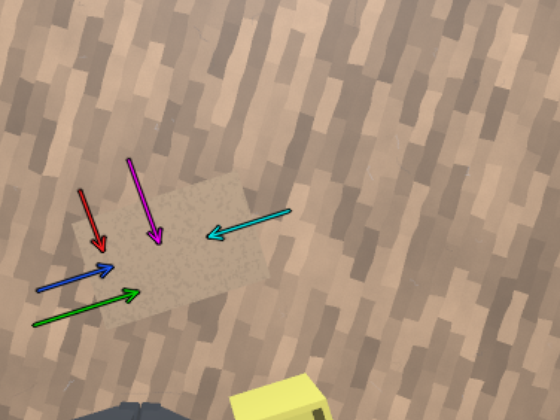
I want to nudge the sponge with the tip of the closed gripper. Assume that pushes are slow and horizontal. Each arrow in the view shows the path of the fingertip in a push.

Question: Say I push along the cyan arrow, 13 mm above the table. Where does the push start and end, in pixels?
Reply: From (289, 210) to (209, 236)

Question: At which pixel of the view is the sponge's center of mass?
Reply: (171, 248)

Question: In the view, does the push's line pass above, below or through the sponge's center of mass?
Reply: Through it

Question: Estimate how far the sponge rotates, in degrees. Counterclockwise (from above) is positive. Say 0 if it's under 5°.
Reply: 0
